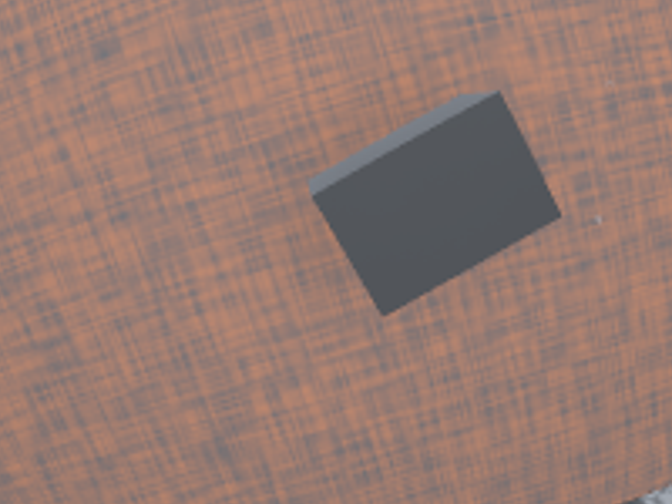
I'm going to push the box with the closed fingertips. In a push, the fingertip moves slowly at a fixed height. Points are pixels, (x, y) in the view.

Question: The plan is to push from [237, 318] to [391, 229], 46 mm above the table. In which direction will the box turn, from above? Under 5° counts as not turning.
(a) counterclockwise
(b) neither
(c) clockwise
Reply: b
